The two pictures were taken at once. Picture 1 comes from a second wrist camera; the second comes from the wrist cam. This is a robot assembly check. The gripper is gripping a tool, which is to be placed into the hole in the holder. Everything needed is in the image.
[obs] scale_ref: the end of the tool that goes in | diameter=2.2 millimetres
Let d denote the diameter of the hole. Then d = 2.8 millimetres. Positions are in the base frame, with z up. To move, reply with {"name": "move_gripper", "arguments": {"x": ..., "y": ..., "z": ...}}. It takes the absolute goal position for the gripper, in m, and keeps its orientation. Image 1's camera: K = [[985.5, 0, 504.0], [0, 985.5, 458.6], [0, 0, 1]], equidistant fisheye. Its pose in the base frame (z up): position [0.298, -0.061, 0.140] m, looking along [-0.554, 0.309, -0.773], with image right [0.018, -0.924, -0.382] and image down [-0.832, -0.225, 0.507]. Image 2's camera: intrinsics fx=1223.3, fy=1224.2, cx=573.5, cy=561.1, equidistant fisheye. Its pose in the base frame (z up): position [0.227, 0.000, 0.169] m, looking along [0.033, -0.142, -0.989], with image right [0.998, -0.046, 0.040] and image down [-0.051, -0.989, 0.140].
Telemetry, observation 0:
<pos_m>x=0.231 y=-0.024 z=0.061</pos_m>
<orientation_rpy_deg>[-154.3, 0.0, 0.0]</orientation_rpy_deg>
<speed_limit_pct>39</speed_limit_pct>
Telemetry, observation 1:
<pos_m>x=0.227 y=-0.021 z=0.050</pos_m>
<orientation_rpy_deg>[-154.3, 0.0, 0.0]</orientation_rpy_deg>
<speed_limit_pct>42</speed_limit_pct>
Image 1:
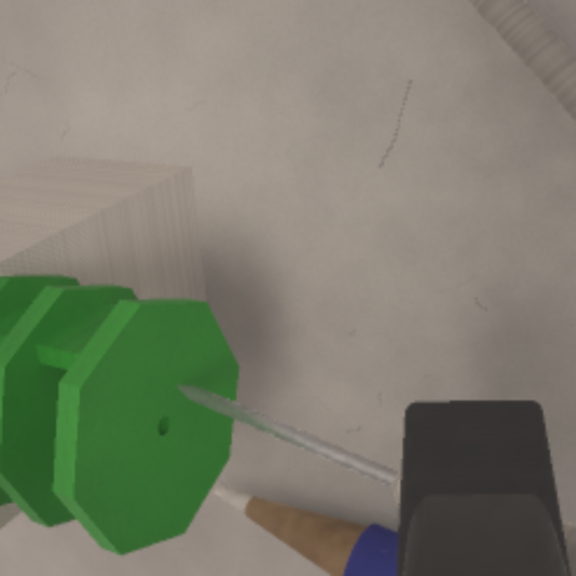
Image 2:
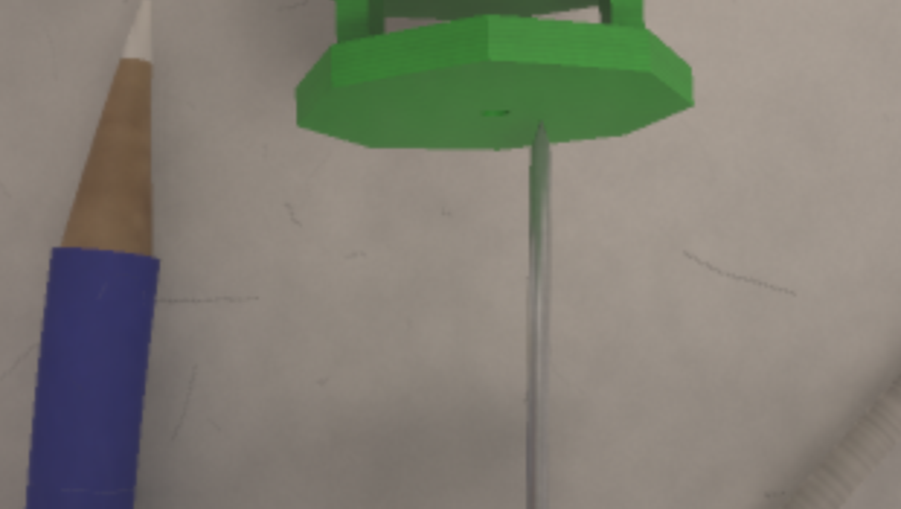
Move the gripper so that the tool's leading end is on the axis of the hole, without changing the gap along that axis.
{"name": "move_gripper", "arguments": {"x": 0.222, "y": -0.021, "z": 0.054}}

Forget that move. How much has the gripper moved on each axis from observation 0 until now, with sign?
x=-0.004 y=0.003 z=-0.011

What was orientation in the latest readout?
[-154.3, 0.0, 0.0]

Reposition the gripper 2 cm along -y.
{"name": "move_gripper", "arguments": {"x": 0.227, "y": -0.041, "z": 0.050}}
